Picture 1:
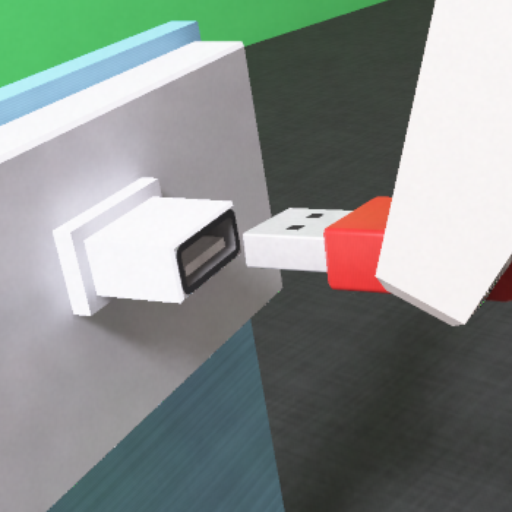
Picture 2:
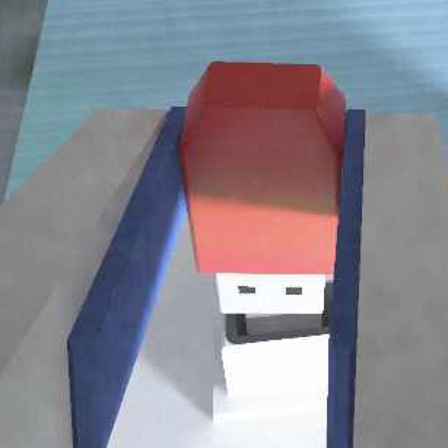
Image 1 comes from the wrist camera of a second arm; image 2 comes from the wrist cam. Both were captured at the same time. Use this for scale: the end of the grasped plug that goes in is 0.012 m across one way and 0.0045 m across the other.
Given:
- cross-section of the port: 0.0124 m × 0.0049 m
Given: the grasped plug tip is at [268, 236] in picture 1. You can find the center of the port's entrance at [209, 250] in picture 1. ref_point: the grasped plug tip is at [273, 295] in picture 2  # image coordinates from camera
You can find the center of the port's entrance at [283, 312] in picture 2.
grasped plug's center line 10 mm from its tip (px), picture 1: [337, 240]
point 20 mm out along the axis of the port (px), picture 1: [348, 261]
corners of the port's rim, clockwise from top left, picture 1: [180, 253], [230, 215], [236, 248], [187, 288]
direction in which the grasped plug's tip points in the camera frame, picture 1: [-0.94, -0.05, 0.34]
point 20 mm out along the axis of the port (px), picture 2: [277, 225]
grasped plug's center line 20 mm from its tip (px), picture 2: [268, 204]
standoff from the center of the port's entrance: 8.5 mm
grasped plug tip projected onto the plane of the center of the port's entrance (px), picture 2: [276, 330]
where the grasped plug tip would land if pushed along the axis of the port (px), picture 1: [210, 232]

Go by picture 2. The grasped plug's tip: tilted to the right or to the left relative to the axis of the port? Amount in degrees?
0.9° left

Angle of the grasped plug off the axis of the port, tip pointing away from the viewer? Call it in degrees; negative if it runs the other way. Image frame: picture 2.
1.4

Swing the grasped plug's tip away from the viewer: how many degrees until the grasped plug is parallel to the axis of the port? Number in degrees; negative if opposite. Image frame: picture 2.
-1.4

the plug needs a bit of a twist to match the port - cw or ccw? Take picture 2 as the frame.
ccw

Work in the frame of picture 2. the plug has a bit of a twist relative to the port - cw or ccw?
cw

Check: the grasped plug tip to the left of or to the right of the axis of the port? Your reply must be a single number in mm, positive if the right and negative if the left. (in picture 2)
-1.1

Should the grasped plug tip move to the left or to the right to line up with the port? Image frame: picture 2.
right

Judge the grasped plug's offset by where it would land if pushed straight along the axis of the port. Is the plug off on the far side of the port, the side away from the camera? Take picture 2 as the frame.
No
